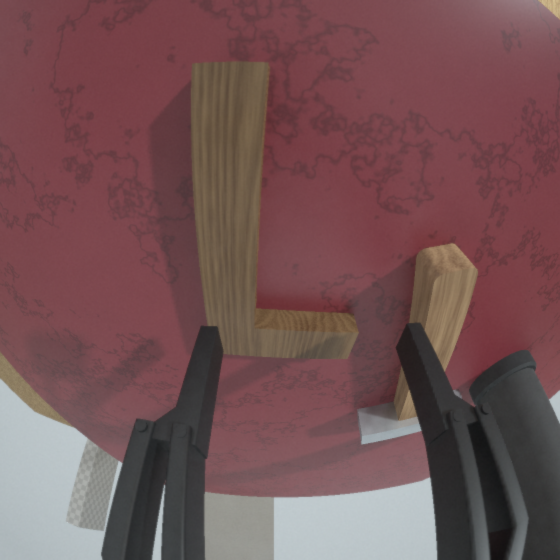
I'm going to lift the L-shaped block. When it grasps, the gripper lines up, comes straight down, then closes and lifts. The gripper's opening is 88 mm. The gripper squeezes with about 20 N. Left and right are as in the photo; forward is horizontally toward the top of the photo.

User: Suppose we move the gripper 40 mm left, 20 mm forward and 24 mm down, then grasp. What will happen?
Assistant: It's held firmly, and lifts cleanly.

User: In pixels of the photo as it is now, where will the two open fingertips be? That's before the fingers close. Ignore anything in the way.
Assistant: (150, 275) and (321, 274)

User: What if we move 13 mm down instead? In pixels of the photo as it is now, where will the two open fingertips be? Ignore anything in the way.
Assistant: (224, 319) and (393, 317)

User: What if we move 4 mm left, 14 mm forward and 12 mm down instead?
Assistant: (212, 301) and (394, 300)

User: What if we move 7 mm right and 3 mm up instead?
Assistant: (233, 345) and (414, 340)

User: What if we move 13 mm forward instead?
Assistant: (216, 321) and (408, 318)

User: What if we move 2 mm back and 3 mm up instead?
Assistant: (220, 346) and (401, 343)
